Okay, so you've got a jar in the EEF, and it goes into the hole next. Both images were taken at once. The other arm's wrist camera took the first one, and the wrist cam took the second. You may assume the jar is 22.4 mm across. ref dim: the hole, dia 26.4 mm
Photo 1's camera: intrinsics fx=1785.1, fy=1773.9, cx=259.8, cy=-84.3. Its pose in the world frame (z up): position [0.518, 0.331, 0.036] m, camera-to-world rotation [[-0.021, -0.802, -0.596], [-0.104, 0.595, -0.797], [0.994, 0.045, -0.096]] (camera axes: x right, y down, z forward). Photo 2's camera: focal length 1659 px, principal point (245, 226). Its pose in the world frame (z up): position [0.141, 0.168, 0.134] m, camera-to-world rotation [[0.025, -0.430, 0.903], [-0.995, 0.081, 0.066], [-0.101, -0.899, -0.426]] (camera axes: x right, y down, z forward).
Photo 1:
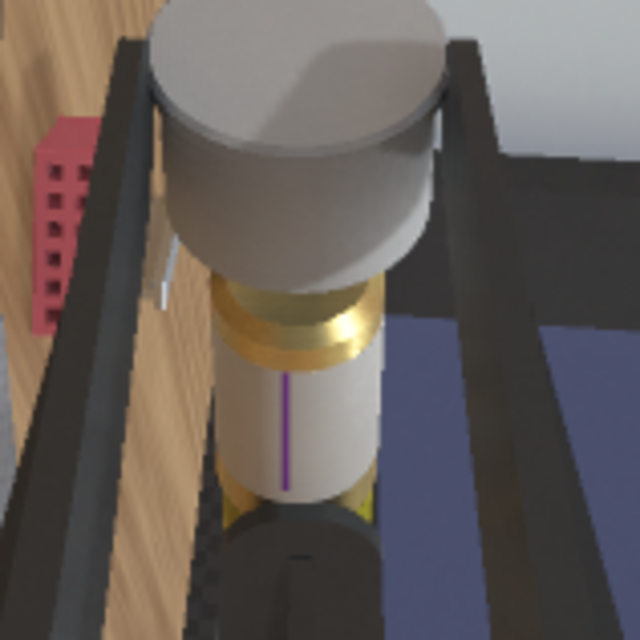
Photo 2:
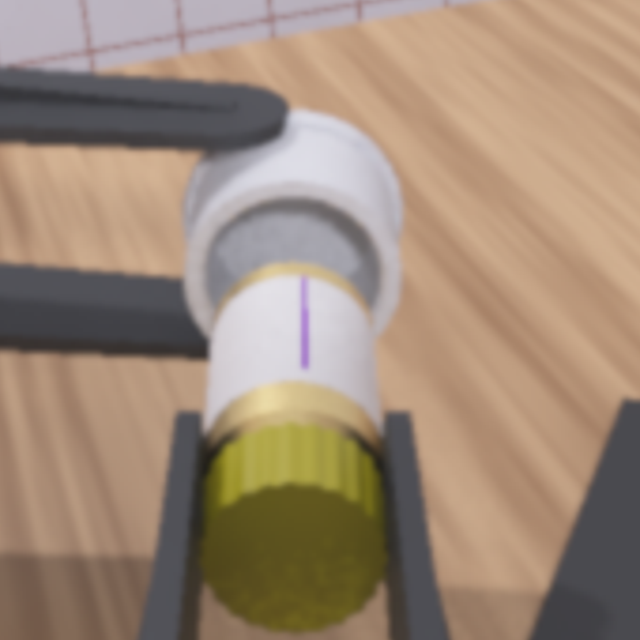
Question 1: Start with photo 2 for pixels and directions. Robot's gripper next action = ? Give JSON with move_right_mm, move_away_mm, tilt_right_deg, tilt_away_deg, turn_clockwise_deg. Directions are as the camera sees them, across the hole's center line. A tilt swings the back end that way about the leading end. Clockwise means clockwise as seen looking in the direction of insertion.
{"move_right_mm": 0.0, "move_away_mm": 0.0, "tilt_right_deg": 0, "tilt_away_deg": 0, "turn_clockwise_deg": 0}
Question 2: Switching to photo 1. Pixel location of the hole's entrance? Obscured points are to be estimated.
(297, 191)
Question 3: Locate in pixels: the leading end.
(297, 270)
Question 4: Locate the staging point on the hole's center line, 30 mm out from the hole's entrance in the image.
(297, 352)
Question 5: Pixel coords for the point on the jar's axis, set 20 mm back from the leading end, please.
(297, 372)
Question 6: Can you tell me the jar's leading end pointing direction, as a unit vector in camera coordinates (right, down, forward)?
[-0.01, -0.80, -0.60]
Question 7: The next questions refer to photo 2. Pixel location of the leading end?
(292, 326)
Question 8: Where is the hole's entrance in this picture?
(292, 279)
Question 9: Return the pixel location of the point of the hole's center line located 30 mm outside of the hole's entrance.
(293, 385)
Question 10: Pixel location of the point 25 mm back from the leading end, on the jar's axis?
(293, 422)
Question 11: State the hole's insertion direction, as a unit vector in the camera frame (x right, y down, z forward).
[0.02, -0.44, 0.90]
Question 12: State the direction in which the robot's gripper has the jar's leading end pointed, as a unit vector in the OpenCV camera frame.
[0.02, -0.44, 0.90]
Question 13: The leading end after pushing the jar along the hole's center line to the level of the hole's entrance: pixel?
(292, 279)
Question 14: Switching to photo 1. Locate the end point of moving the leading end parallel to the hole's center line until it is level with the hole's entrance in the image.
(297, 191)
